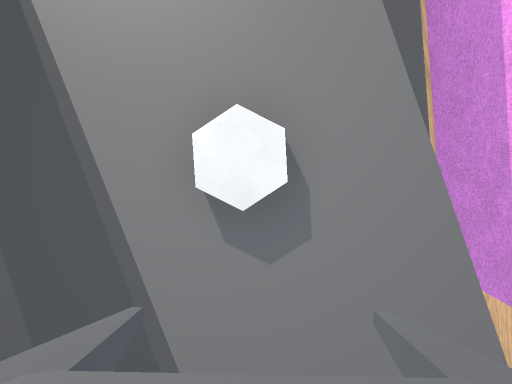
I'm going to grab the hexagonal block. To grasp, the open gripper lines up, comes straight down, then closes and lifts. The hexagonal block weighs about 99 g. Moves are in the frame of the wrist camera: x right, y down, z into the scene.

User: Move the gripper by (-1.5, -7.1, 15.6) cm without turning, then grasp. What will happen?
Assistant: It's held firmly, and lifts cleanly.
